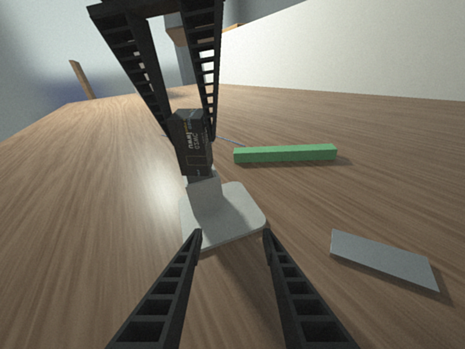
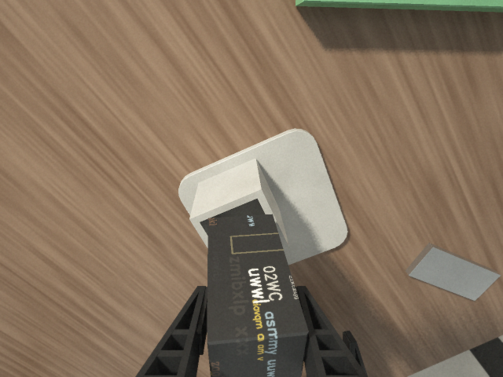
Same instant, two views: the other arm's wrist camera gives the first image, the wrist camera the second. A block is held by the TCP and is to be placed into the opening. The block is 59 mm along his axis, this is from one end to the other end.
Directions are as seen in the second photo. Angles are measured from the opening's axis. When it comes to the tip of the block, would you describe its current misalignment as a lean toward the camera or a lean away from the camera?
Toward

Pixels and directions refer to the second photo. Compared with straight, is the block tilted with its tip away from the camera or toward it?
It's tilted with its tip toward the camera.

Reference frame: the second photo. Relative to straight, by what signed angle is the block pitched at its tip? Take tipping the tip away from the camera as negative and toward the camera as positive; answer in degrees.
+4°

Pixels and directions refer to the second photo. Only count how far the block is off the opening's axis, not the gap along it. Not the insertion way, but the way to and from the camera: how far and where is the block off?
0.9 mm too close to the camera

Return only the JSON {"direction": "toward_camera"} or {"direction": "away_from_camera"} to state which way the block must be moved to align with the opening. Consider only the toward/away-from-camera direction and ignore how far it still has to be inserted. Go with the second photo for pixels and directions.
{"direction": "away_from_camera"}

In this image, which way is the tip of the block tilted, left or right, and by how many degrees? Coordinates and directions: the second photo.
Left, 4 degrees

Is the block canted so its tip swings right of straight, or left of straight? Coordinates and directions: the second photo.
Left

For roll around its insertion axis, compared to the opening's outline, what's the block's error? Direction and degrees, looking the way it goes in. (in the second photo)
Clockwise 24°
